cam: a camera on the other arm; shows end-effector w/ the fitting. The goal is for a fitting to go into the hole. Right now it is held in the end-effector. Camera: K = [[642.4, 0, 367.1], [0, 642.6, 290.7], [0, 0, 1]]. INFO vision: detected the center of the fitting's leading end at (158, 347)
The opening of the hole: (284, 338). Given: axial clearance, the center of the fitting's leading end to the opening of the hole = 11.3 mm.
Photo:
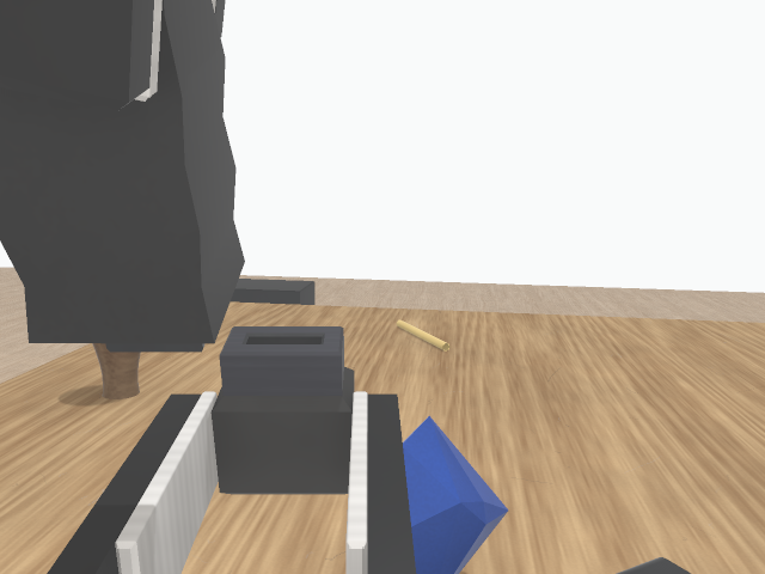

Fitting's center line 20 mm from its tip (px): (122, 151)
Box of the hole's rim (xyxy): [245, 334, 322, 343]
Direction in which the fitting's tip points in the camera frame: [-0.01, 0.87, 0.48]
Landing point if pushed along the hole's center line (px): (170, 442)
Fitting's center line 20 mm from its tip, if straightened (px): (130, 145)
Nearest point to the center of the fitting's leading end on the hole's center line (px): (280, 264)
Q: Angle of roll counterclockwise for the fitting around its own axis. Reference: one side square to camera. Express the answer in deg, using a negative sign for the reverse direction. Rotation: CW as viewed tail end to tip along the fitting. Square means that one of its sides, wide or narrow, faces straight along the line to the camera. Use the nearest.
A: -21
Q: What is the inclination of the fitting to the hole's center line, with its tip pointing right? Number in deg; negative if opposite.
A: 1
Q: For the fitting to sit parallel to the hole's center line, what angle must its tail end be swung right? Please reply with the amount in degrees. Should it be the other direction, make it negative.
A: 1
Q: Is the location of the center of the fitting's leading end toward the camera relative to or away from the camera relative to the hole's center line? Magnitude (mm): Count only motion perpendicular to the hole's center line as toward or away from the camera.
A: Toward, 22.4 mm
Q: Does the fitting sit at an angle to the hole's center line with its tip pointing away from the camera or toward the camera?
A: Away
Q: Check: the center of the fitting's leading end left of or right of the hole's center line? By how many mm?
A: Left, 14.6 mm
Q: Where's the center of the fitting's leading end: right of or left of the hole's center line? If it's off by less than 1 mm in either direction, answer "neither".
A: Left
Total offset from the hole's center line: 26.7 mm
